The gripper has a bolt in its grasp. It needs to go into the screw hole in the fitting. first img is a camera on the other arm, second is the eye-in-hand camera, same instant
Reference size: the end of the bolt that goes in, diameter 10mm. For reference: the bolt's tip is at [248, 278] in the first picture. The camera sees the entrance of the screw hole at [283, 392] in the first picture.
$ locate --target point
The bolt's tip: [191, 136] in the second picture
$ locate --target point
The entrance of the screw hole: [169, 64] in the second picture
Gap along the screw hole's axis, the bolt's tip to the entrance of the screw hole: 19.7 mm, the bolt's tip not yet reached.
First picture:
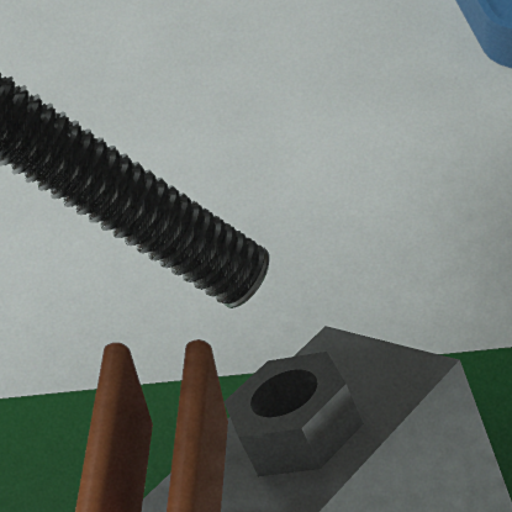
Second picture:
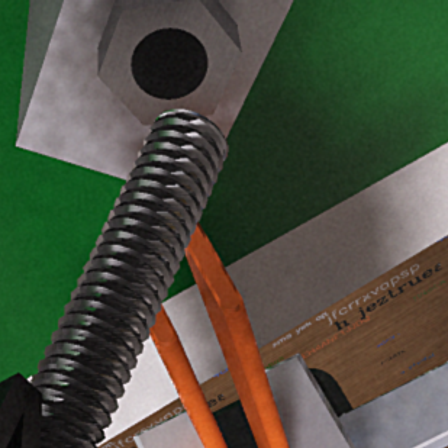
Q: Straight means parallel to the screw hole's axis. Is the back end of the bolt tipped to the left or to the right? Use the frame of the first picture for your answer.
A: left

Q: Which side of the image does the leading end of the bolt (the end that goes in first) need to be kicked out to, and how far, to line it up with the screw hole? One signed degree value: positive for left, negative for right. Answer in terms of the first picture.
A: 29°

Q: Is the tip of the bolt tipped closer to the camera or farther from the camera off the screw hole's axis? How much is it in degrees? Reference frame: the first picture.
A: 0°
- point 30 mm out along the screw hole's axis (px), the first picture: [204, 224]
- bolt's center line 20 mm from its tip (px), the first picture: [130, 202]
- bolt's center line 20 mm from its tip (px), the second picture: [132, 267]
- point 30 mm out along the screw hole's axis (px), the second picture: [180, 195]
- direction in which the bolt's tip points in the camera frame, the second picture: [0.35, -0.85, 0.39]
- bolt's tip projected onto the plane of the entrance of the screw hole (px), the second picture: [183, 55]
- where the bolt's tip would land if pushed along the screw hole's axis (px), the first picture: [297, 386]

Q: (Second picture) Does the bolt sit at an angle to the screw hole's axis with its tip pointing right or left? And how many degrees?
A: 24° right

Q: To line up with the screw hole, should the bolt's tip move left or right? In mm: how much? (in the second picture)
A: 1.9 mm left

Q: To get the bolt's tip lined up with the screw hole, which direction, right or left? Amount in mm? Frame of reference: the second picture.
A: 1.9 mm left
